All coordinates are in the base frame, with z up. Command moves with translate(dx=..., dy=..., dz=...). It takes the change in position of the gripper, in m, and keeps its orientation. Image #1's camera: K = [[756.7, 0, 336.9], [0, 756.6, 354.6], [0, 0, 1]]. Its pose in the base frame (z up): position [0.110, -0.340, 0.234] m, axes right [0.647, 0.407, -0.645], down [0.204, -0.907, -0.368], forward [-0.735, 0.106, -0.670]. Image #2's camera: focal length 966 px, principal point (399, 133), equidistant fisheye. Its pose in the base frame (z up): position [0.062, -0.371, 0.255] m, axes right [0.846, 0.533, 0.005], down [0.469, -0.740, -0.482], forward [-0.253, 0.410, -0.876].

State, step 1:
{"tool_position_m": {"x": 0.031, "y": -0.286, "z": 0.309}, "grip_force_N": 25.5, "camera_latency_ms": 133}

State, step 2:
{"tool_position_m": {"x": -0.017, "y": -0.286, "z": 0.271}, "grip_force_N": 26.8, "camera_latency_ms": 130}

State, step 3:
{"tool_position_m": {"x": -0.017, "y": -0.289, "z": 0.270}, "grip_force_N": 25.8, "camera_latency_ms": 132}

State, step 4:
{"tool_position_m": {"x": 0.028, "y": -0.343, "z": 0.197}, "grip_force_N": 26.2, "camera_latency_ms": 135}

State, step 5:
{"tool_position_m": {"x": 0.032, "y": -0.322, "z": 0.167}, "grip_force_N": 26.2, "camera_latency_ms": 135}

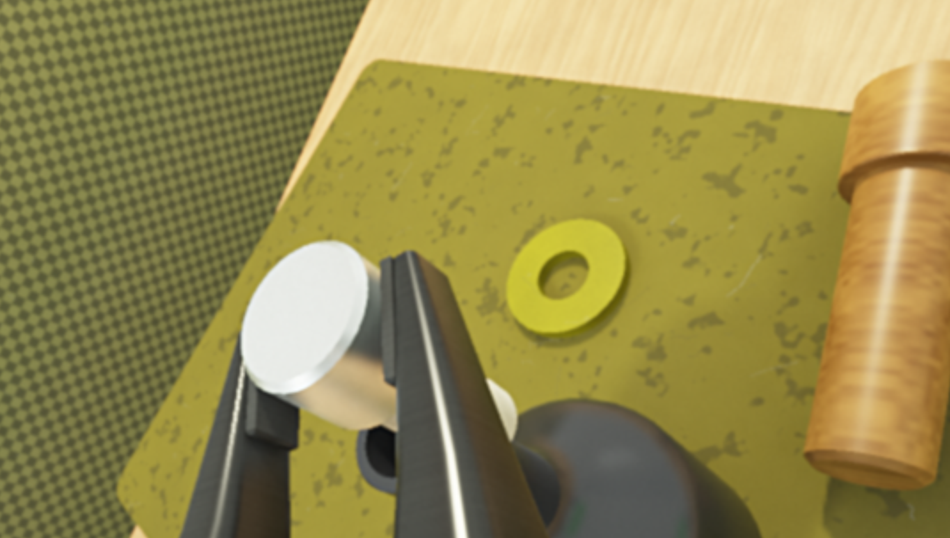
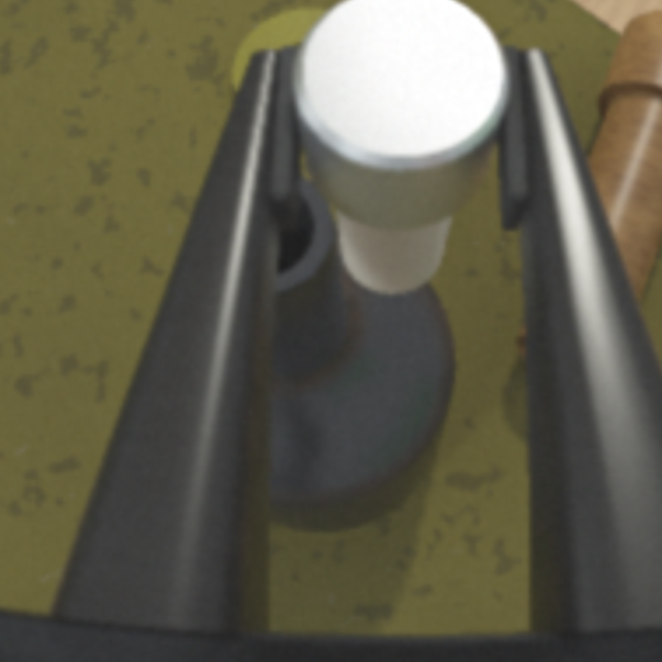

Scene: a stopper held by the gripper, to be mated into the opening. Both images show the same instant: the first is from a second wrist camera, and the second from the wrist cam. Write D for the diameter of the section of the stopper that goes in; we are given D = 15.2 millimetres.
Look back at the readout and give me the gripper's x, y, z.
{"x": 0.032, "y": -0.322, "z": 0.167}

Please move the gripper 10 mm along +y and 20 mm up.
translate(dx=0.000, dy=0.010, dz=0.020)

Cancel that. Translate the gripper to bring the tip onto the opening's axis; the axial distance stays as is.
translate(dx=-0.019, dy=-0.007, dz=0.000)

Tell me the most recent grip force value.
26.2 N
